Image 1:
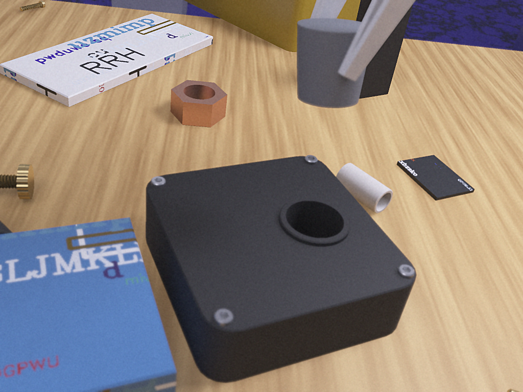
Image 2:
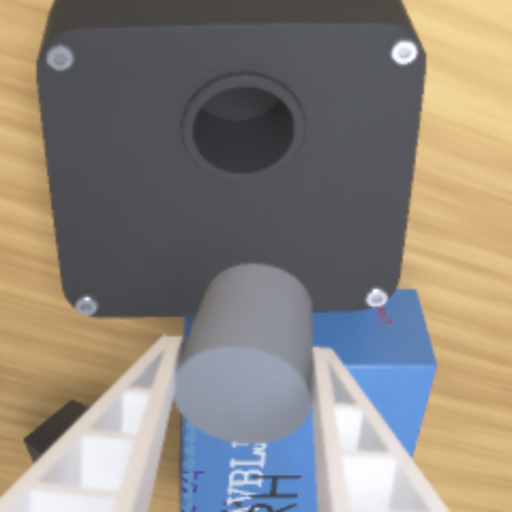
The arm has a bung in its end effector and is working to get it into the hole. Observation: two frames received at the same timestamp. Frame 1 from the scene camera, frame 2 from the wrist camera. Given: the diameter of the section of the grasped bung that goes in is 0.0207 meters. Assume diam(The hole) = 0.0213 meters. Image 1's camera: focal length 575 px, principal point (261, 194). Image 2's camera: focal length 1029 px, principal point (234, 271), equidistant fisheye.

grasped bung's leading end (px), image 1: (327, 98)
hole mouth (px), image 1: (314, 218)
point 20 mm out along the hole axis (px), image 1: (325, 173)
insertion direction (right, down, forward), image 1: [-0.12, 0.80, 0.59]
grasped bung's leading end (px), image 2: (258, 306)
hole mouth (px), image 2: (243, 131)
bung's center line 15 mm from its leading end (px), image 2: (247, 366)
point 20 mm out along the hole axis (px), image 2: (249, 185)
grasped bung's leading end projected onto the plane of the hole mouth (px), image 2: (242, 152)
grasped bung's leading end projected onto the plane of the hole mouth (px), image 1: (301, 220)
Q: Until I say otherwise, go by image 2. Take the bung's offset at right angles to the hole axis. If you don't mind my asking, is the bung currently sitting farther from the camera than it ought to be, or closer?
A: farther
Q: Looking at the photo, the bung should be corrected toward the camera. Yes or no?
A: Yes
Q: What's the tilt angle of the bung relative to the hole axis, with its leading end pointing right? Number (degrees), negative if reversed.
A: 11
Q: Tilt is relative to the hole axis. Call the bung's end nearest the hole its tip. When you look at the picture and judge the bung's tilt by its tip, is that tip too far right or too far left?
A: The tip is too far right.
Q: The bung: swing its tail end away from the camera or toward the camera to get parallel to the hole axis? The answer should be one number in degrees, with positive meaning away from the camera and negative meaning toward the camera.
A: 1
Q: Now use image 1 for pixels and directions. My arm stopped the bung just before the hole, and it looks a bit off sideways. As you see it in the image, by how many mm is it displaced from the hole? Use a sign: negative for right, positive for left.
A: +4.5 mm
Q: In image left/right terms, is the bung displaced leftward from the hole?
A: Yes
